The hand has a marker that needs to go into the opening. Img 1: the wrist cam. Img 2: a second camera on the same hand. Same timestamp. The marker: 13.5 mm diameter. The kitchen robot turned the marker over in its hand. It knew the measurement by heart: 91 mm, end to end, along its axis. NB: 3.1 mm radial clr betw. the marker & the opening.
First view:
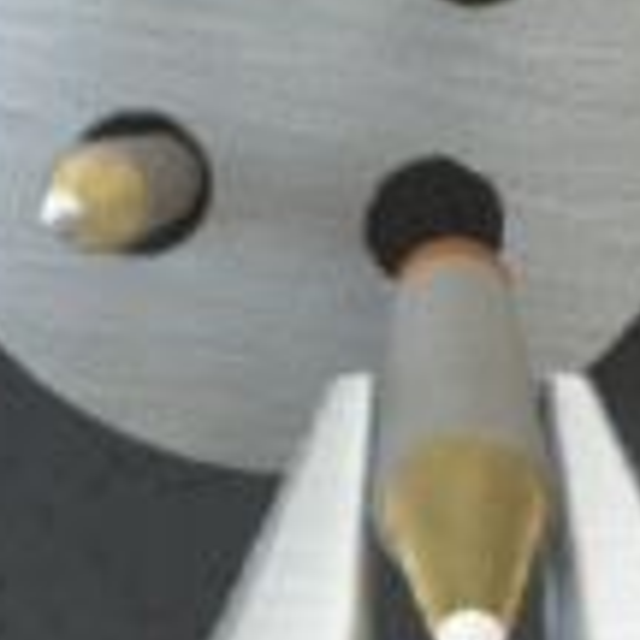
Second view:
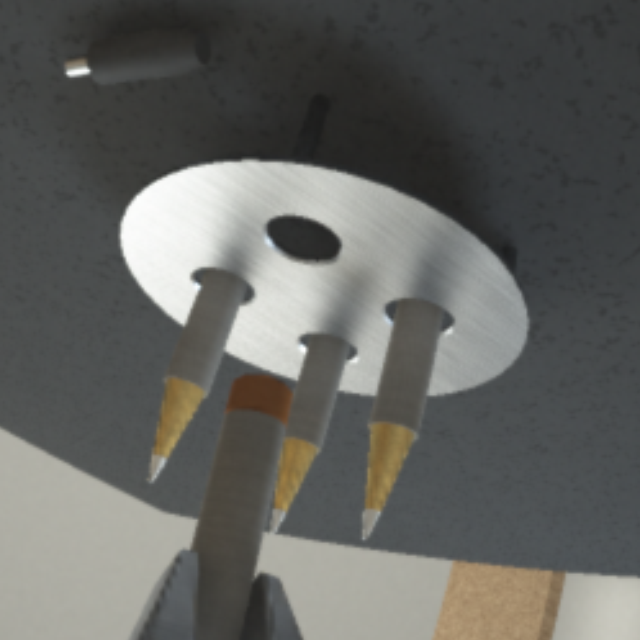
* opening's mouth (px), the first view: (435, 227)
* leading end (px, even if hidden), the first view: (453, 295)
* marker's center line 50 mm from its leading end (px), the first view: (461, 448)
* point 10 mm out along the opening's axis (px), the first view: (439, 233)
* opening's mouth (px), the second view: (302, 241)
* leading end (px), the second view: (263, 386)
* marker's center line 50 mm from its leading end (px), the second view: (210, 611)
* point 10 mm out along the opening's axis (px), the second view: (292, 273)
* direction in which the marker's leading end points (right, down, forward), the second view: [0.23, -0.84, 0.50]
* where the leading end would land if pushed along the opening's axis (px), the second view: (311, 234)
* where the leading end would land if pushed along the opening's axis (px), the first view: (434, 258)

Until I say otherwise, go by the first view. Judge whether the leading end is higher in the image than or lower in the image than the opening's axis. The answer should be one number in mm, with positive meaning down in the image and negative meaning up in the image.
4.3

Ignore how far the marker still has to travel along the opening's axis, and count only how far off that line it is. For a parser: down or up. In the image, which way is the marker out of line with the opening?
down

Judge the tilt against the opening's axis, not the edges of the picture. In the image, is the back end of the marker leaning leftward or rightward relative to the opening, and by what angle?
Leftward, 3°

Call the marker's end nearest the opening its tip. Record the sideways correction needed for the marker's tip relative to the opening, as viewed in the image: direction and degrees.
Left, 3°

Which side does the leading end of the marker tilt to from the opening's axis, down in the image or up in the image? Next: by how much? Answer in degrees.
up, 7 degrees

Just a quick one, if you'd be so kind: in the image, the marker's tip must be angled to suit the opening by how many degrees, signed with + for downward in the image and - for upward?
+7°

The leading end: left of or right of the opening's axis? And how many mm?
left, 0.1 mm

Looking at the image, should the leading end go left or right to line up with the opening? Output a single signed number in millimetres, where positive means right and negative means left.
0.1

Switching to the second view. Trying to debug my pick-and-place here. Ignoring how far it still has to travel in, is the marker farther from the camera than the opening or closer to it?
Closer

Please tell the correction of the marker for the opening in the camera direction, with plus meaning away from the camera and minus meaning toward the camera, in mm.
+4.0 mm

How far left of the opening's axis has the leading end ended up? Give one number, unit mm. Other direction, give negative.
-1.5

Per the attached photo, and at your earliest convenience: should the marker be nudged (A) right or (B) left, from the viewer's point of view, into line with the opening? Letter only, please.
B

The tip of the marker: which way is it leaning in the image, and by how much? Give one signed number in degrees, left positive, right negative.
5°

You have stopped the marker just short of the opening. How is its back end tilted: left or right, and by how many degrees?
Right, 5°
